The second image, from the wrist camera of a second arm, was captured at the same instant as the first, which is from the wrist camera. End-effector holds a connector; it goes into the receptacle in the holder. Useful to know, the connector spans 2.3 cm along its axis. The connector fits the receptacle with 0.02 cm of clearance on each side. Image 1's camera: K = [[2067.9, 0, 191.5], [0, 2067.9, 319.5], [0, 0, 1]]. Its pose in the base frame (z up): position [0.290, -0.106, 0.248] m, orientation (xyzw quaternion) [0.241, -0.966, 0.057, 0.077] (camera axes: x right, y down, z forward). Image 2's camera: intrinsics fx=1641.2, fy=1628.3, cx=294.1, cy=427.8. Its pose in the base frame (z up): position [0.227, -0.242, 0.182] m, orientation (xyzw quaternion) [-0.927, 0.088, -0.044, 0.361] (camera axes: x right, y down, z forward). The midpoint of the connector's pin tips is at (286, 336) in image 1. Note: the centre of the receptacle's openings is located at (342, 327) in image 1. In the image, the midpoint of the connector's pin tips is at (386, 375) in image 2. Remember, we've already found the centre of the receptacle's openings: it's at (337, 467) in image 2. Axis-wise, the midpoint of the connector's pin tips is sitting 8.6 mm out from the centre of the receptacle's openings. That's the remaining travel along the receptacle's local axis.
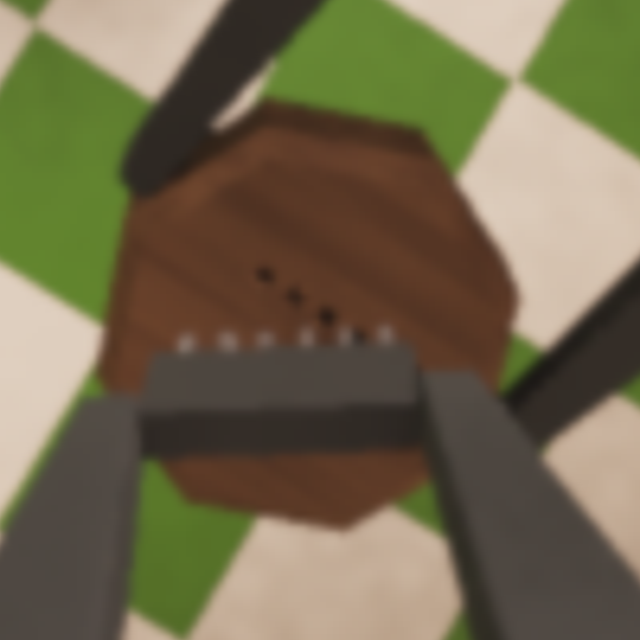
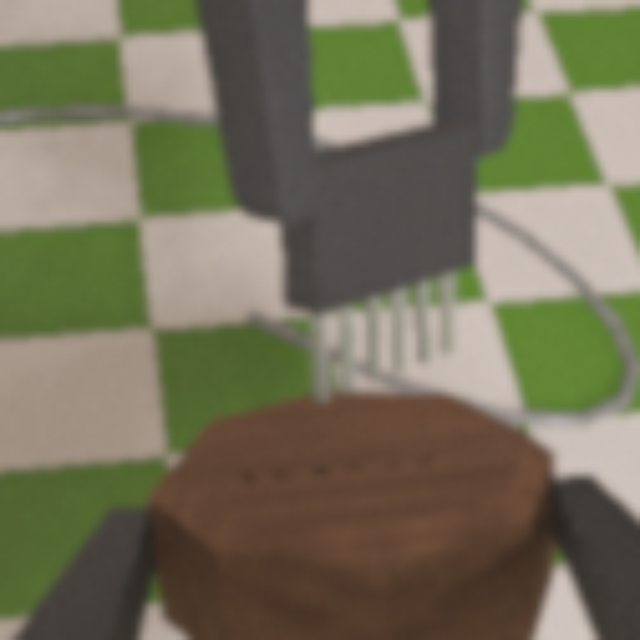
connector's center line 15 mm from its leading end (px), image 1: (281, 395)
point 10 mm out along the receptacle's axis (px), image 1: (346, 363)
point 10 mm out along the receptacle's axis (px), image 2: (331, 372)
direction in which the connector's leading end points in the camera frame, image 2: [0.04, 0.93, 0.36]
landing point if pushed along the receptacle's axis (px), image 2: (390, 456)
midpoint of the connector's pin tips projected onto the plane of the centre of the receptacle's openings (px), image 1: (286, 307)

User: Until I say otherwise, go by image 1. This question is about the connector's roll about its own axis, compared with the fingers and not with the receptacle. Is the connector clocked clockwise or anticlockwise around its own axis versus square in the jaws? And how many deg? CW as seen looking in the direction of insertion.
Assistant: clockwise, 1 degree

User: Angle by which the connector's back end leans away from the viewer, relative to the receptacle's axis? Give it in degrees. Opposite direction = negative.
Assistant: 0

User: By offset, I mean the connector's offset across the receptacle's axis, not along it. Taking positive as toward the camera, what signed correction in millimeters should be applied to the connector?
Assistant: -2.4 mm

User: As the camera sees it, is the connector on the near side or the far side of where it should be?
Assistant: the near side

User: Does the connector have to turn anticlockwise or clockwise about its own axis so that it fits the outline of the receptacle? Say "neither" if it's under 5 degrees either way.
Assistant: clockwise

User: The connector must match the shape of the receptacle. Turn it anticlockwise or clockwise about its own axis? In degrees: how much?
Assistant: clockwise, 37 degrees
